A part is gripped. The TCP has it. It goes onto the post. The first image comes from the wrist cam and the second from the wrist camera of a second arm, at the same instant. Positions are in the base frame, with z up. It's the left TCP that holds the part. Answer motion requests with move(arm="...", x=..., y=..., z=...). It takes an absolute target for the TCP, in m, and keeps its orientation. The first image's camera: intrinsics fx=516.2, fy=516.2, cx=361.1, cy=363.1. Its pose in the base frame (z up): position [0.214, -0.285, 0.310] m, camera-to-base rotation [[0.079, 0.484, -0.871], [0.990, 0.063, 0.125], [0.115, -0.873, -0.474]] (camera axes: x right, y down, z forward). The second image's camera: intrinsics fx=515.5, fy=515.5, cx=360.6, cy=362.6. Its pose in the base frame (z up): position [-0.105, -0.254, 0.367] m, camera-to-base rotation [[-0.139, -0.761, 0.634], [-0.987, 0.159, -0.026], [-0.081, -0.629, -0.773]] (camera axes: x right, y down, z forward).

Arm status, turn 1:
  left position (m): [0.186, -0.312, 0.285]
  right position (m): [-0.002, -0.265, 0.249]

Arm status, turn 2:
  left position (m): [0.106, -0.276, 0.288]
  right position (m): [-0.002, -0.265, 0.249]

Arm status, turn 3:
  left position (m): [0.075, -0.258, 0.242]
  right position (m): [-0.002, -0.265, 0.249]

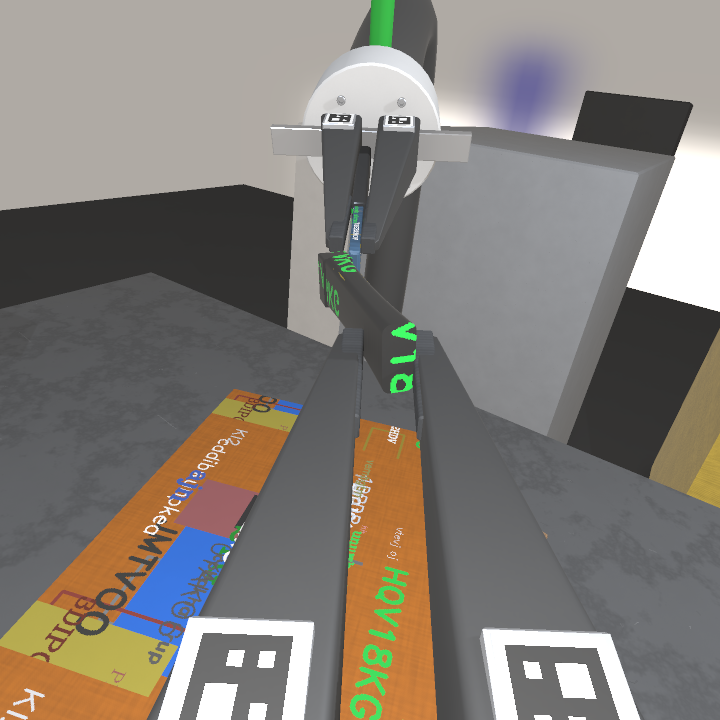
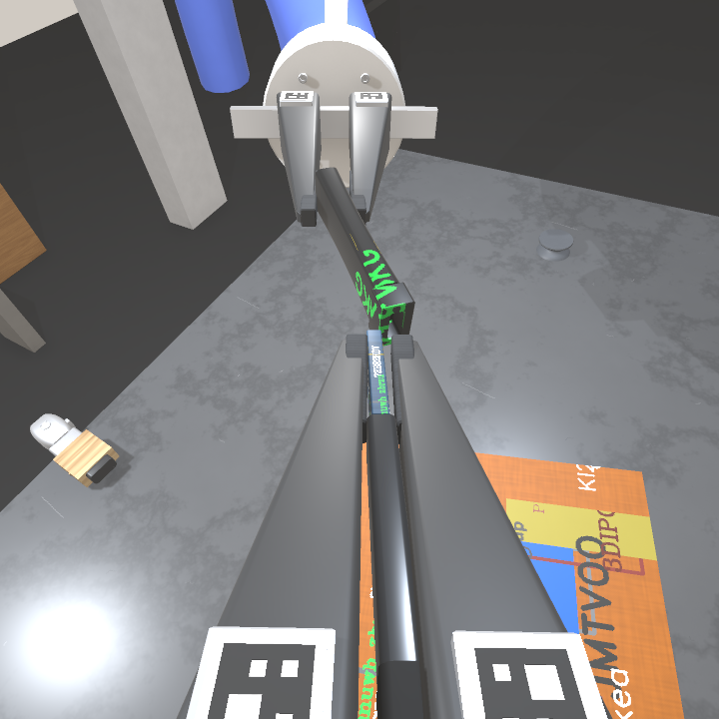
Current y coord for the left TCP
-0.258 m
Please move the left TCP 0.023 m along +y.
move(arm="left", x=0.075, y=-0.235, z=0.242)
